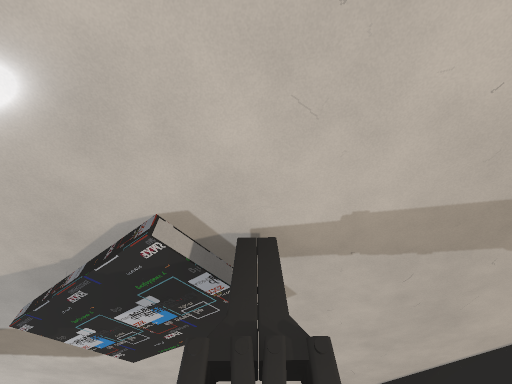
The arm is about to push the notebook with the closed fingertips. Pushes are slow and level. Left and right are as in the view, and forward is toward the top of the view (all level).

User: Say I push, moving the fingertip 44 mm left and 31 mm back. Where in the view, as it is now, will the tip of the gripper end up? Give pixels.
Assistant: (182, 285)

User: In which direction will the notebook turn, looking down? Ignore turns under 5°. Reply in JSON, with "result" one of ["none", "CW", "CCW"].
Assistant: {"result": "none"}
